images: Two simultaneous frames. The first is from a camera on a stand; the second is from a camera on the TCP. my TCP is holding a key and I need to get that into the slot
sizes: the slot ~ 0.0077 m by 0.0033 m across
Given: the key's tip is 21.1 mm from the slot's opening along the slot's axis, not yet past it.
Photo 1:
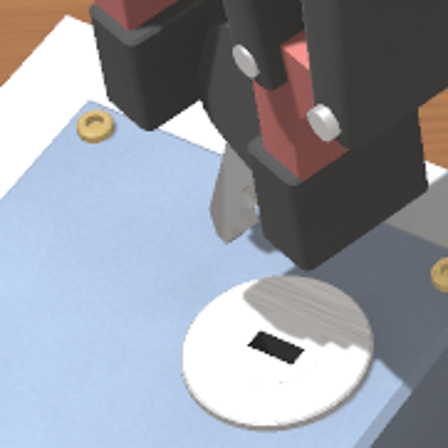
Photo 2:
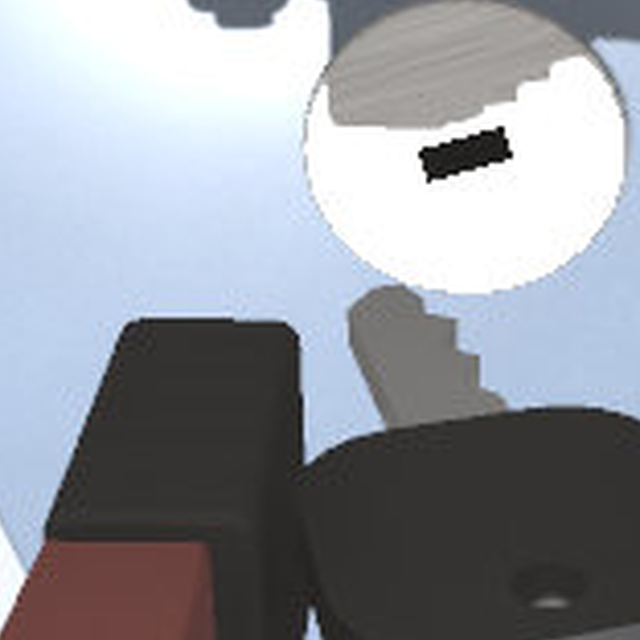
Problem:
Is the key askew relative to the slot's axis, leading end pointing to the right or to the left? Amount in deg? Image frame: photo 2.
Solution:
left, 16 degrees
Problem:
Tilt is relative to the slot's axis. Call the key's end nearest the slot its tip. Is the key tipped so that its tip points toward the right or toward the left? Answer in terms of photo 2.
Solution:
Its tip points toward the left.
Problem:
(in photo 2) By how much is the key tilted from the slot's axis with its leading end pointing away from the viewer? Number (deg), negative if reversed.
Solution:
+8
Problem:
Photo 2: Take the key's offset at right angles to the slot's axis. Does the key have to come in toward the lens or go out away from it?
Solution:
in
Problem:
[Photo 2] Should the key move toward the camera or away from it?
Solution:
toward
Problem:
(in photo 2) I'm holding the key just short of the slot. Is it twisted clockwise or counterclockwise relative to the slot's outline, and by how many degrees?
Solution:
Clockwise, 18 degrees.
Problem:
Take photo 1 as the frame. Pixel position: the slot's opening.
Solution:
(276, 347)
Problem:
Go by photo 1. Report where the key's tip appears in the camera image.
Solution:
(228, 235)
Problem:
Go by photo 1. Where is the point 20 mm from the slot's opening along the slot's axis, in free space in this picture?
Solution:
(259, 254)
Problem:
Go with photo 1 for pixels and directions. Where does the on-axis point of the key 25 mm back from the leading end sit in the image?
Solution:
(255, 135)
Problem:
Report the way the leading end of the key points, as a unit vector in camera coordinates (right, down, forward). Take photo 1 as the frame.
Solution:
[-0.20, 0.63, 0.75]
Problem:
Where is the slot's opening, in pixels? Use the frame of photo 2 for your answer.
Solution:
(465, 154)
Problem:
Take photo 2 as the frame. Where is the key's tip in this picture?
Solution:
(388, 302)
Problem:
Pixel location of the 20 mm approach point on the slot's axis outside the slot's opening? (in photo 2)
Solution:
(456, 278)
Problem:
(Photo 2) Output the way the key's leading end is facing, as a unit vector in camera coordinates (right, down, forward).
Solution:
[-0.28, -0.23, 0.93]
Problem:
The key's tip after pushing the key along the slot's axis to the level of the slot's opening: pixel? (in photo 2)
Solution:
(406, 168)
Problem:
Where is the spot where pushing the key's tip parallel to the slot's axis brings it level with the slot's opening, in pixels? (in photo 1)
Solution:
(247, 333)
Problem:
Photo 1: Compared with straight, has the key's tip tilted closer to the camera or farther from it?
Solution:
Farther from the camera.
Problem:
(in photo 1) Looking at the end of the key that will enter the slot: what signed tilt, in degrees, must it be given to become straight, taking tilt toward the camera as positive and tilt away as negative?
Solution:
11°
